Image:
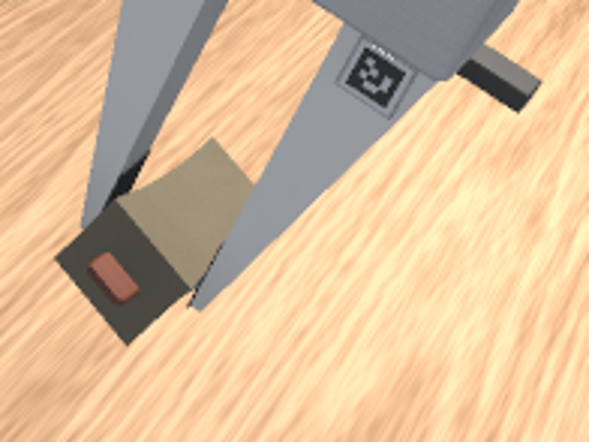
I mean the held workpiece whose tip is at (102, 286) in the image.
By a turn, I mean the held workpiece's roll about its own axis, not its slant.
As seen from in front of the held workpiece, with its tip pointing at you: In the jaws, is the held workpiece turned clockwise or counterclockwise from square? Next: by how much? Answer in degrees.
15 degrees clockwise
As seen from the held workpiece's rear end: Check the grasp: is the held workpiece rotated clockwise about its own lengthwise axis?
no
